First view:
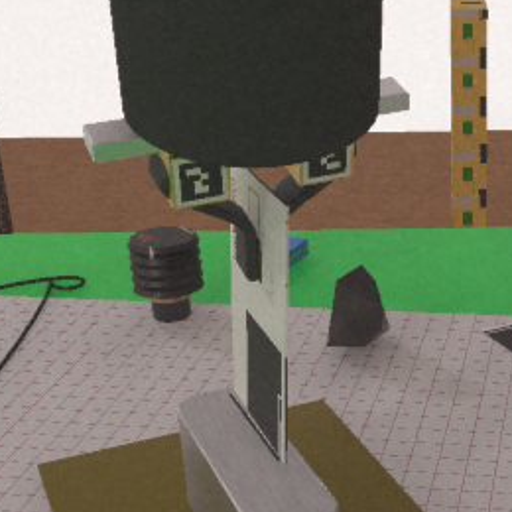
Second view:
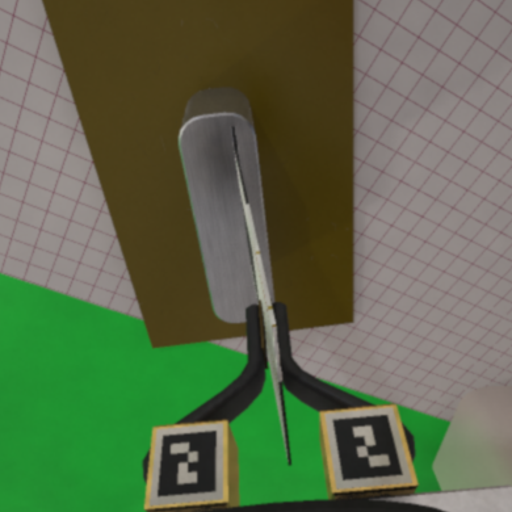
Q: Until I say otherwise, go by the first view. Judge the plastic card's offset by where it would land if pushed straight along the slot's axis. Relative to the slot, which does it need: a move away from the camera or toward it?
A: away
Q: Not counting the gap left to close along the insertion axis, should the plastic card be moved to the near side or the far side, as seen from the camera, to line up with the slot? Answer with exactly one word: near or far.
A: far
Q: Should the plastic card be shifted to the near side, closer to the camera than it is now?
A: No
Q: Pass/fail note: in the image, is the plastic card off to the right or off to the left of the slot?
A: Off to the right
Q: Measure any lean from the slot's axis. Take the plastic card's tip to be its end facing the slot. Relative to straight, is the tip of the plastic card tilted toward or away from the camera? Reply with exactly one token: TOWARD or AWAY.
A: AWAY
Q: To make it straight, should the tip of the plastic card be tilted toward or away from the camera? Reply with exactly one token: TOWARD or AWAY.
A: TOWARD
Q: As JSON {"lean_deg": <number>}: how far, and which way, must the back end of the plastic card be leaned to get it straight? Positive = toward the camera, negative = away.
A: {"lean_deg": -2.4}
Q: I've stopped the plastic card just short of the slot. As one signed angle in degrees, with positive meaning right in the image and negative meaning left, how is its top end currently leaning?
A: 4.1°
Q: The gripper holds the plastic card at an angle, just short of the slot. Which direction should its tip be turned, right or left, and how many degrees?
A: Right, 4.1 degrees
